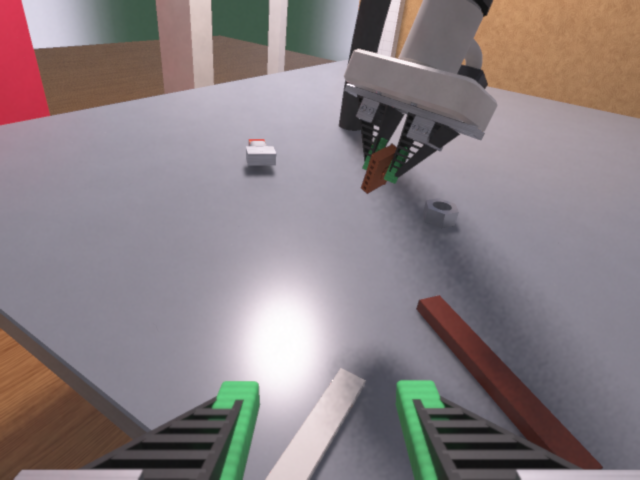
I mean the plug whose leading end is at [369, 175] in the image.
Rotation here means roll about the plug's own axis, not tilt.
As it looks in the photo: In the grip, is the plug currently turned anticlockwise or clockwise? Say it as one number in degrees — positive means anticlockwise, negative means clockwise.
-19
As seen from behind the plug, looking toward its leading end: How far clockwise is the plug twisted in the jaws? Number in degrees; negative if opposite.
-19
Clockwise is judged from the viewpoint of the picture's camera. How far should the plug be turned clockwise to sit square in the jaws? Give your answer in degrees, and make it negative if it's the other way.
-19
